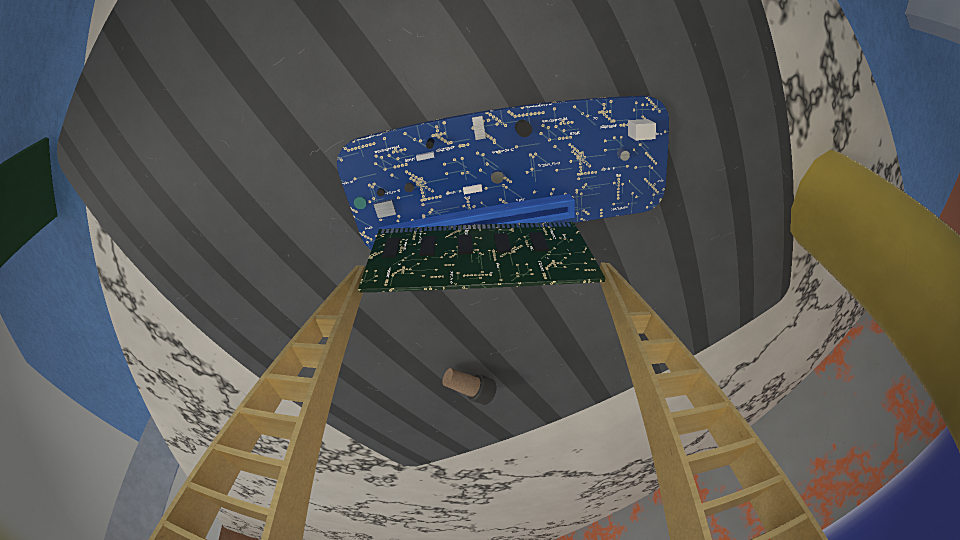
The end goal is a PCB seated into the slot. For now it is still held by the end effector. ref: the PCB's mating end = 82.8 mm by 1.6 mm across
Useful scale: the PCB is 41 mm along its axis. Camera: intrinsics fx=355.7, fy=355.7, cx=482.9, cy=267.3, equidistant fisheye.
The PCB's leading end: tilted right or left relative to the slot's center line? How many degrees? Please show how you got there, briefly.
Leading end at [477, 226]
30 mm back along its center line: [481, 267]
If it were straight, that would be at [482, 267]
The difference has a component of 0.8 px left
At about 2.9 px/mm, that's 0.8 / 2.9 = 0.3 mm
Its back end leans asin(0.3 / 30) = 1° that way, so its leading end points right
So: 1° right
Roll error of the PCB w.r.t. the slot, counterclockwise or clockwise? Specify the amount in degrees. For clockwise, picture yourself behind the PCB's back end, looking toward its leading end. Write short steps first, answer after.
Across its leading end, its midline runs from [383, 230] to [569, 223]
Matched to the slot, that would run from [386, 242] to [569, 211]
So it's rolled about 9° clockwise
So: 9° clockwise
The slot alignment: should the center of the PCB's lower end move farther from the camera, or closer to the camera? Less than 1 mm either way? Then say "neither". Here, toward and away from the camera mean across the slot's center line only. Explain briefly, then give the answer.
Leading end at [477, 226], slot at [476, 225]
Gap along the axis ≈ 8.7 mm
Pushed straight in, it lands at [476, 216]
Its miss has a component of 8.6 px closer to the camera
Scale that way ≈ 2.01 px/mm
Offset = 8.6 / 2.01 = 4.3 mm
So: Farther
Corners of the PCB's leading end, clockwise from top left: [383, 228], [569, 221], [568, 225], [384, 232]
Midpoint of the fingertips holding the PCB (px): [482, 270]
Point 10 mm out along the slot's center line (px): [477, 236]
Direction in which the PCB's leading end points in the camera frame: [-0.07, -0.57, 0.82]
